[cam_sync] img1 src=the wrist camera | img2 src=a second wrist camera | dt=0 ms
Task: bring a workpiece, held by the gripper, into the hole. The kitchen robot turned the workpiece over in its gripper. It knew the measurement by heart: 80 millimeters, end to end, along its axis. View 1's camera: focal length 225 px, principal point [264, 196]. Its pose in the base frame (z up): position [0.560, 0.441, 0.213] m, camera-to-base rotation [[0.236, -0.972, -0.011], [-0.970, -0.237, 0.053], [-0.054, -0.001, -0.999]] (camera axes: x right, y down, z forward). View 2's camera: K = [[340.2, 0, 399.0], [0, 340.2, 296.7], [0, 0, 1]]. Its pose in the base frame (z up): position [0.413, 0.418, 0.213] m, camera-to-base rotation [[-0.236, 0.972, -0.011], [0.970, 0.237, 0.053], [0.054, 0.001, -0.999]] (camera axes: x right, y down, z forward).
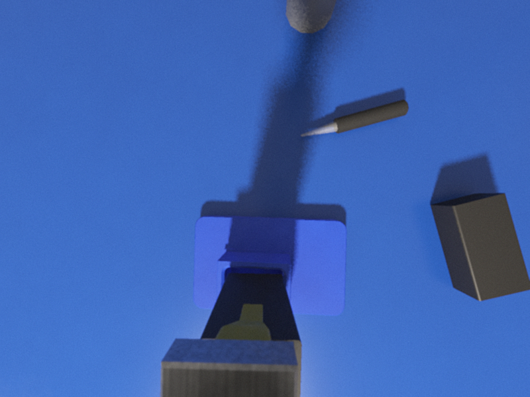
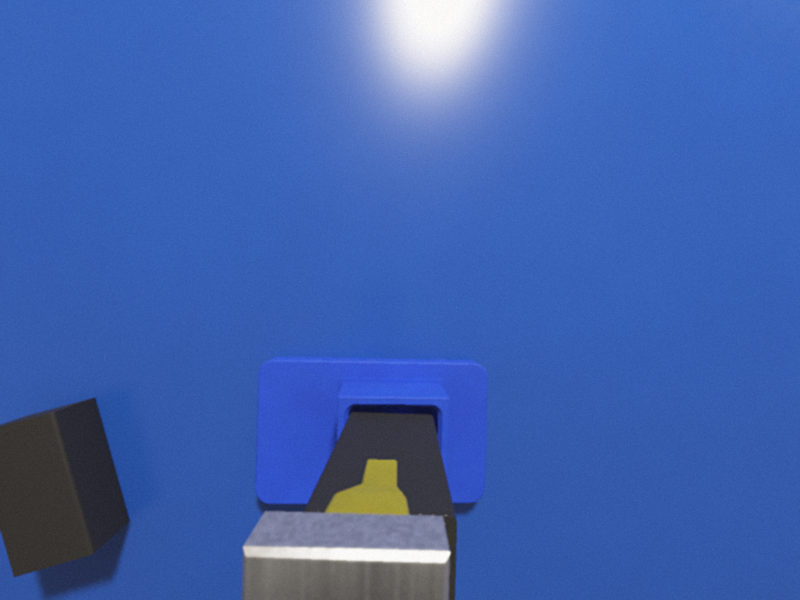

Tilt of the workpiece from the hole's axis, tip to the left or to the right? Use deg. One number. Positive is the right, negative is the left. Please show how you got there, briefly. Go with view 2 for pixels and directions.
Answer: Tip at [390, 441]
10 mm back along its center line: [389, 450]
If it were straight, that would be at [391, 450]
The difference has a component of 1.5 px to the left
At about 2.08 px/mm, that's 1.5 / 2.08 = 0.7 mm
Its rear end leans asin(0.7 / 10) = 4° that way, so its tip points to the right
Final answer: 4

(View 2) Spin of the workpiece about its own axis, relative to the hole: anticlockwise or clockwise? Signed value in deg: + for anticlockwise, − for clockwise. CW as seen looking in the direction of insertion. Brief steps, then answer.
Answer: Across its tip, its midline runs from [348, 440] to [432, 443]
Matched to the hole, that would run from [348, 440] to [432, 443]
So it's rolled about 0°
Final answer: 0

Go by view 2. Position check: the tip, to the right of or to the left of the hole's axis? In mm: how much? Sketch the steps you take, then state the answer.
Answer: Tip at [390, 441], hole at [393, 440]
Gap along the axis ≈ 2.8 mm
Pushed straight in, it lands at [390, 439]
Its miss has a component of 2.6 px to the left
Scale that way ≈ 1.92 px/mm
Offset = 2.6 / 1.92 = 1.4 mm
Final answer: 1.4 mm left

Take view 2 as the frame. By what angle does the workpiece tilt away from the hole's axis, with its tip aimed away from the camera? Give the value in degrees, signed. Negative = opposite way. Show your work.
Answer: If it were straight, the workpiece would be seen about 23° from end-on
It's seen about 23° from end-on
Its rear end leans 23 - 23 = 0°
Final answer: 0
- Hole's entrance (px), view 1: [253, 290]
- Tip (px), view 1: [254, 292]
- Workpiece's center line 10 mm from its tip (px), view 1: [254, 298]
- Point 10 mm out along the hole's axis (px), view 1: [251, 295]
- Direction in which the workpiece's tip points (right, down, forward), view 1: [-0.02, 0.00, 1.00]
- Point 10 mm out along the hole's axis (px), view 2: [393, 448]
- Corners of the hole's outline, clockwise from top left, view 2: [348, 407], [439, 408], [437, 472], [346, 472]
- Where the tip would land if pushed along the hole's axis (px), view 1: [254, 290]
